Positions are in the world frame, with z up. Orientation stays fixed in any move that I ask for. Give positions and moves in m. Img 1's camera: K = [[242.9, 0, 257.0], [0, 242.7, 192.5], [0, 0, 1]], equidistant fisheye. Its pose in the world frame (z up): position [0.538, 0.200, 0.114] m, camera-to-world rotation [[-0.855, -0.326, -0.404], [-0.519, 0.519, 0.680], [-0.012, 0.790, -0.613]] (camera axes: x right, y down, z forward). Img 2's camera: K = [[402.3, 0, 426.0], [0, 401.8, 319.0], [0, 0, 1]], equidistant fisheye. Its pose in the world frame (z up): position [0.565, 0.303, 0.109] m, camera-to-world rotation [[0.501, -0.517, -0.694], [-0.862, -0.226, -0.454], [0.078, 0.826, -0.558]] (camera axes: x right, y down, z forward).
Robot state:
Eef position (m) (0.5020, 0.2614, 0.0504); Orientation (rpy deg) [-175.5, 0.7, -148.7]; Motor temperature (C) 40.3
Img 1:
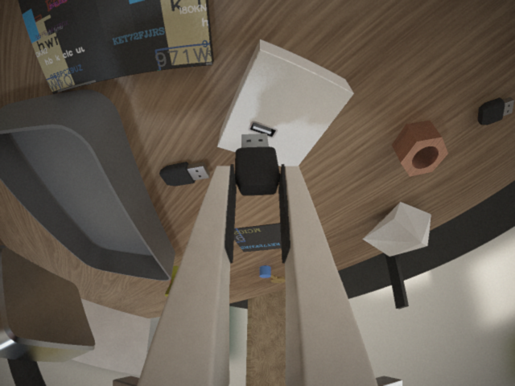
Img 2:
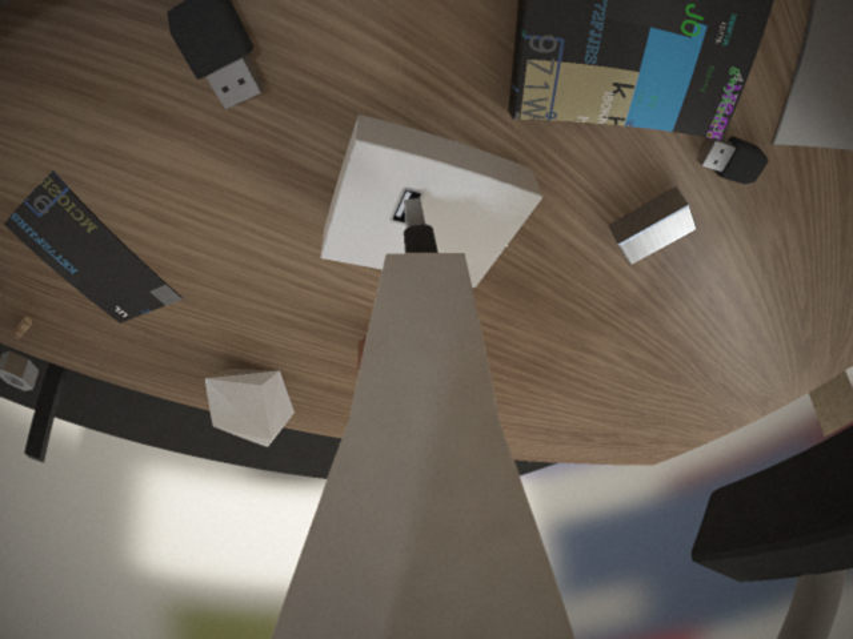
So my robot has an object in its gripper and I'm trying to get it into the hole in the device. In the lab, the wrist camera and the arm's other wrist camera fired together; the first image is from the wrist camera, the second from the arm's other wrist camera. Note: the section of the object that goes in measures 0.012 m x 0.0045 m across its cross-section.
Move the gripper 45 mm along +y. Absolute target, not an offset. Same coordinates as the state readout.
(0.5020, 0.3064, 0.0504)

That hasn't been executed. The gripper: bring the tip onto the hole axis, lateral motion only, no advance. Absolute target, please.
(0.4975, 0.2607, 0.0504)
